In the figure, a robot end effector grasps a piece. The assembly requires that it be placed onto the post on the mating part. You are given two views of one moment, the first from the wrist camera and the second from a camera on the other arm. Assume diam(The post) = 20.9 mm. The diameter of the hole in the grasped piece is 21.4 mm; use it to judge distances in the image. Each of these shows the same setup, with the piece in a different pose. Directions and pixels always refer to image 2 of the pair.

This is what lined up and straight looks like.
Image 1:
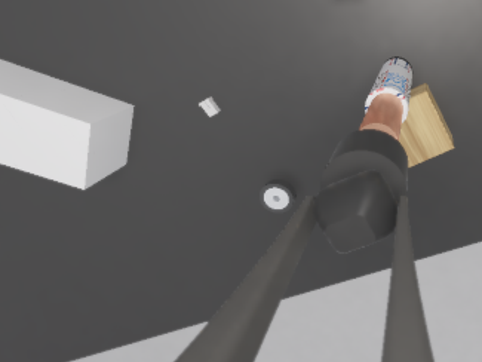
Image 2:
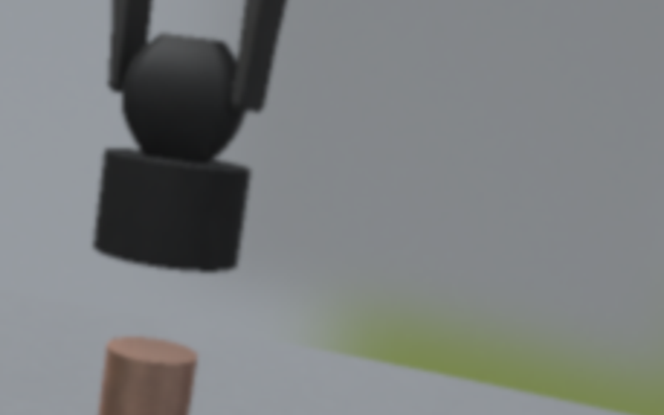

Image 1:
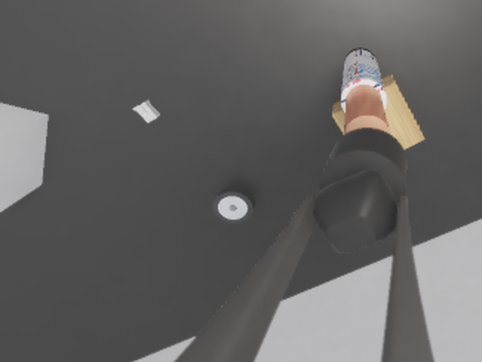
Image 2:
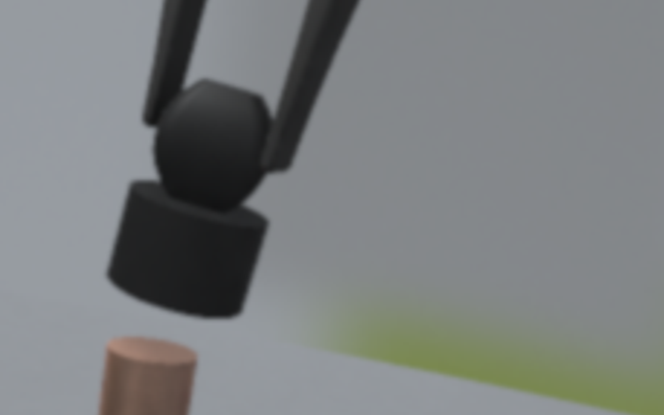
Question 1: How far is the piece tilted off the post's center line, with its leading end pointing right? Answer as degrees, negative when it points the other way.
-8
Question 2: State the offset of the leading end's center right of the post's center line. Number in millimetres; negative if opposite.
+3.2
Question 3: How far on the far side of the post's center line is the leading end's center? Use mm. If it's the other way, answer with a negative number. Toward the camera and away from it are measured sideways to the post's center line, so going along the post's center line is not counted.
+5.4
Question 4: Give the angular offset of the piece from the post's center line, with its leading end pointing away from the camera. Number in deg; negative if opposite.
+4
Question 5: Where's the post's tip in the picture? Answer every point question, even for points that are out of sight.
(152, 349)
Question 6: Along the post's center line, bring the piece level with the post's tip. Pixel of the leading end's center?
(167, 345)
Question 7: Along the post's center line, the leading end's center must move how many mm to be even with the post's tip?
12.7 mm

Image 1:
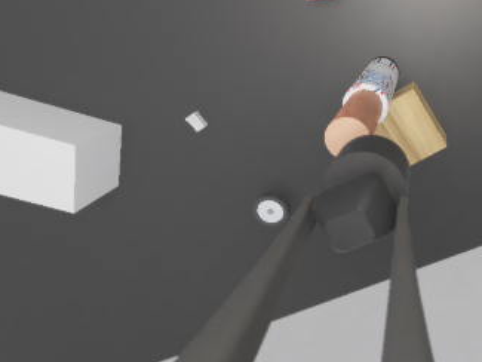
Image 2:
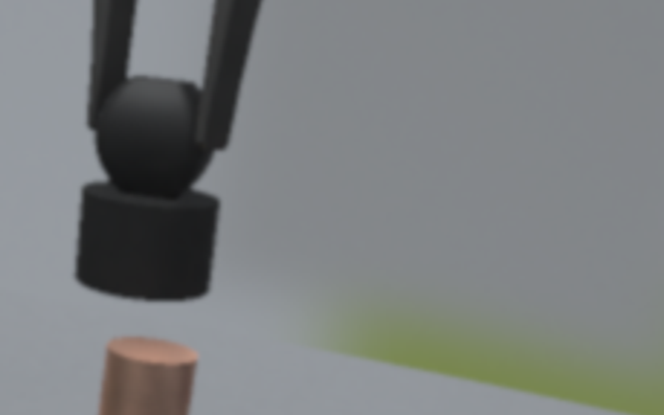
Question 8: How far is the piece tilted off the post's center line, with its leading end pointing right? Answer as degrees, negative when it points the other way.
+1
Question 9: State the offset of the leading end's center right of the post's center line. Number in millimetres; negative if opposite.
-4.4
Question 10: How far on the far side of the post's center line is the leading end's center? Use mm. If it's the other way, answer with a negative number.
+15.1
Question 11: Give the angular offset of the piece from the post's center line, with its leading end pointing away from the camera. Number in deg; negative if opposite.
+3
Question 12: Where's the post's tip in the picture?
(152, 349)
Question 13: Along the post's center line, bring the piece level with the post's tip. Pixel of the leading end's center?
(135, 331)
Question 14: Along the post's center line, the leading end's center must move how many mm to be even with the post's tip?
11.9 mm

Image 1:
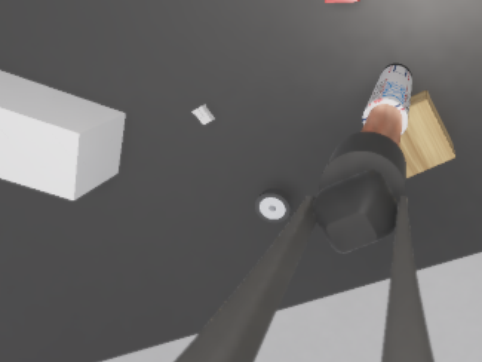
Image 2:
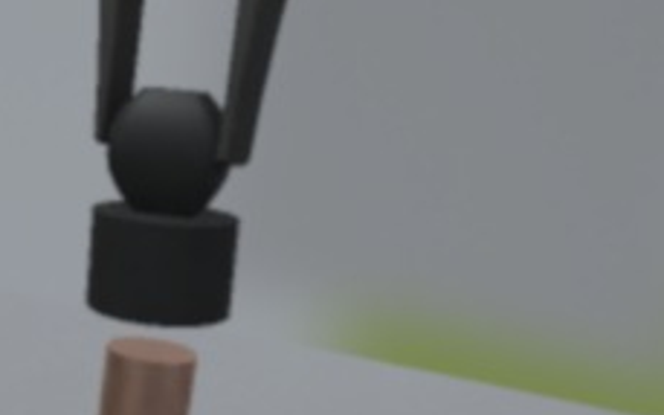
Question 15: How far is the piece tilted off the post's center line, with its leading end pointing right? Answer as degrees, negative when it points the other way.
+3
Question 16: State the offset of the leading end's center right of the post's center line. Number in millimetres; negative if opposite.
-0.1
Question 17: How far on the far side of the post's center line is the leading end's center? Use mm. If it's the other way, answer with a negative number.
-2.2
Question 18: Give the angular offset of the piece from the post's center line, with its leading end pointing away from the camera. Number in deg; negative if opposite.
+1
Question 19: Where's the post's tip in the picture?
(152, 349)
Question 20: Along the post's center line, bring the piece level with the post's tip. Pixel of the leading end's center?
(151, 352)
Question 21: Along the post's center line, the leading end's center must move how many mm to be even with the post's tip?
10.1 mm

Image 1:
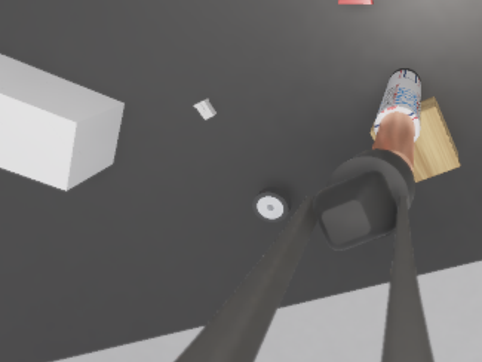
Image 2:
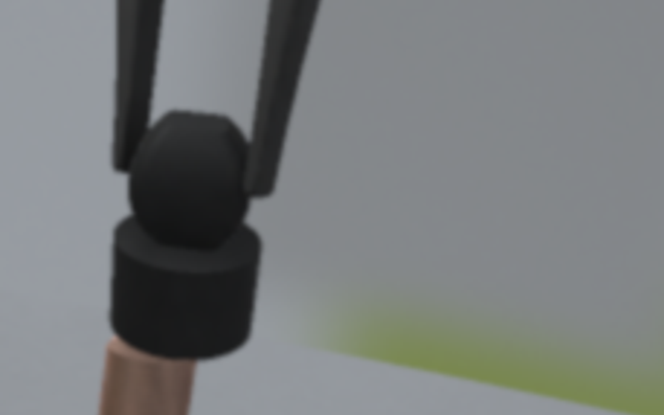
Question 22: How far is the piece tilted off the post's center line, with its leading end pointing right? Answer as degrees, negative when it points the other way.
+3
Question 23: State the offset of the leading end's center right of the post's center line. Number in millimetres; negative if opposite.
+5.5
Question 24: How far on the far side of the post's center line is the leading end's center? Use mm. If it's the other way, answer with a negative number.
+1.0
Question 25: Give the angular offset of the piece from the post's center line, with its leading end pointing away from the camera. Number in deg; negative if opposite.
+17
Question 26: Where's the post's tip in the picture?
(152, 349)
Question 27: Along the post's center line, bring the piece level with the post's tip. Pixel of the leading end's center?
(176, 352)
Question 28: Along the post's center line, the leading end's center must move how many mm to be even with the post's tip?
6.7 mm
